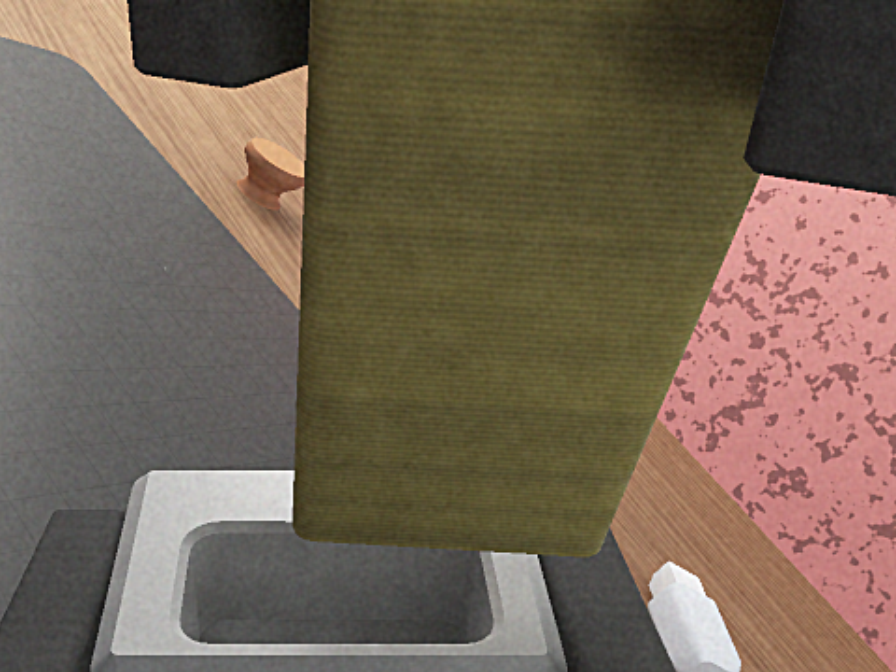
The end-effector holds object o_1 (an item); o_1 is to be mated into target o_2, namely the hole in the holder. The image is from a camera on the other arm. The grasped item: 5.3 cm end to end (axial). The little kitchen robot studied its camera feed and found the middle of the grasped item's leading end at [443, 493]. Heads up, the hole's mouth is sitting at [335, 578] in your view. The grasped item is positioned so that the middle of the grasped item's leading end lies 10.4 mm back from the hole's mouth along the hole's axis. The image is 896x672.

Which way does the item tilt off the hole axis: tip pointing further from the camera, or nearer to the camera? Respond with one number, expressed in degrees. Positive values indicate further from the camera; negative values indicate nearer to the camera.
8.6

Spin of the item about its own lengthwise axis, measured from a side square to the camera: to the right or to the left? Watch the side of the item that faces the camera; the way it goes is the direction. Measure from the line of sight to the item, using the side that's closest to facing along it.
right

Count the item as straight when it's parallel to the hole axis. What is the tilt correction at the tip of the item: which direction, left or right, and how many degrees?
Right, 3.1°

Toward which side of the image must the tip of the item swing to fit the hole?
Right

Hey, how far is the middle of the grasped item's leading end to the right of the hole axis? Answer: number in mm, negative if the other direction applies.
10

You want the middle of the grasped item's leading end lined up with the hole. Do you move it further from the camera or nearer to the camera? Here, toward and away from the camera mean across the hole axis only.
nearer

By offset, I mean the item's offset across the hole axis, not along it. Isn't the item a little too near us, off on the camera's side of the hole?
No
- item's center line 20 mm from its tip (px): [477, 336]
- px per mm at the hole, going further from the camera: 7.0
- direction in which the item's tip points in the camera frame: [-0.03, 0.69, 0.73]
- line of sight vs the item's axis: 41.6°
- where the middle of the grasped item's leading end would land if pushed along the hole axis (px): [435, 569]
